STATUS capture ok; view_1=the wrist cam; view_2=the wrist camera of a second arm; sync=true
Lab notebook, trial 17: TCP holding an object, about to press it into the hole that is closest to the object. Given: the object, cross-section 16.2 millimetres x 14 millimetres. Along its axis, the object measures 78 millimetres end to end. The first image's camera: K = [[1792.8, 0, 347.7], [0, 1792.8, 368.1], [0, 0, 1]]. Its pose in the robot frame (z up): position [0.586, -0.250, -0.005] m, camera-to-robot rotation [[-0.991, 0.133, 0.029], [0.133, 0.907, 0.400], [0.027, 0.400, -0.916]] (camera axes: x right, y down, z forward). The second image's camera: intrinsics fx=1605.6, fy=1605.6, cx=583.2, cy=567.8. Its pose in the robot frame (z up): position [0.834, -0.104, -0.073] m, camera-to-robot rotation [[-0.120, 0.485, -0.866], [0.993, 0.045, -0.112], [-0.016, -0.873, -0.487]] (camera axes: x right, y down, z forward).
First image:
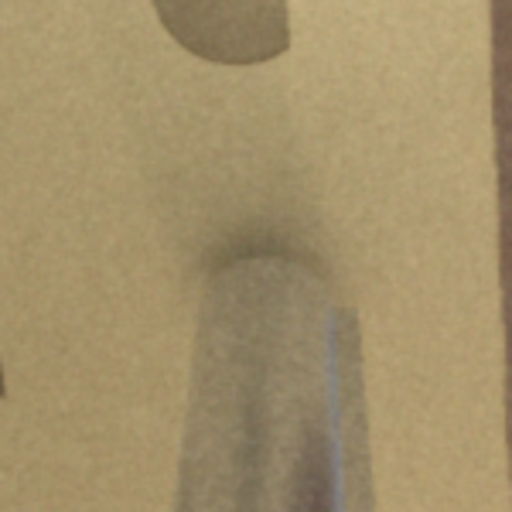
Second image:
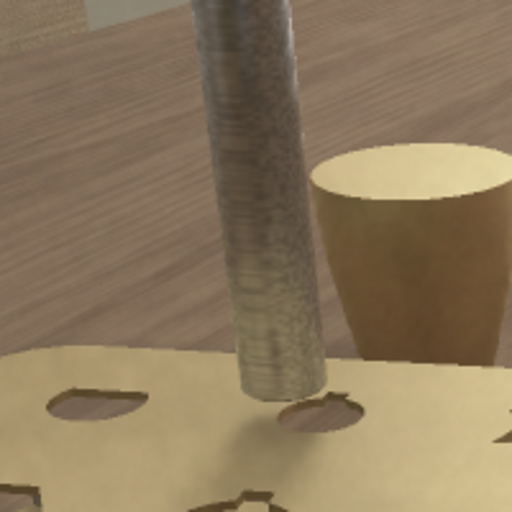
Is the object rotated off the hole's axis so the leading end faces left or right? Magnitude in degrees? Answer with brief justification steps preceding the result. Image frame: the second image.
Leading end at (284,386)
50 mm back along its center line: (248,72)
If it were straight, that would be at (248,72)
The difference has a component of 0.0 px left
At about 6.88 px/mm, that's 0.0 / 6.88 = 0.0 mm
Its rear end leans asin(0.0 / 50) = 0° that way
So: 0 degrees

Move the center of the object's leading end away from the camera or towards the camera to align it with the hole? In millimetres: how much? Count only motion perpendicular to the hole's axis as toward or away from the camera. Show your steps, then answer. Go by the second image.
The second image: leading end at (284,386), hole at (321,414)
The first image: leading end at (266,320), hole at (272,353)
Let g be the gap along the axis, d the offset away from the second image's camera, and s the offset to the right in the second image
s ≈ -5.3 mm
In the second image it looks 5.0 mm out along the axis: 0.92 g + 0.39 d = 5.0
In the first image it looks -0.7 mm across the axis (right is positive): 0.88 d + 0.47 s = -0.7
Solving: g = 4.6 mm, d = 2.0 mm
So: 2.0 mm towards

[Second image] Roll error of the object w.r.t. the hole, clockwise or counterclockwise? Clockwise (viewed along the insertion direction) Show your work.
Across its leading end, its midline runs from (249,383) to (320,390)
Matched to the hole, that would run from (247,384) to (321,389)
So it's rolled about 7° clockwise
So: Clockwise
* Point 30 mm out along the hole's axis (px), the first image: (268,485)
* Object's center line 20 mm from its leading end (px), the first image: (263,402)
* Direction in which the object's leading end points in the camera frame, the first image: [-0.03, -0.40, 0.92]
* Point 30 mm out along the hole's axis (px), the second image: (302,236)
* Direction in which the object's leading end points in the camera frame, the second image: [0.02, 0.87, 0.49]
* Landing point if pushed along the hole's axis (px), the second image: (287,412)
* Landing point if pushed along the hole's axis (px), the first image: (266,303)

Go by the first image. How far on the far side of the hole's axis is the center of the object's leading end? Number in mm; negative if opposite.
-5.7
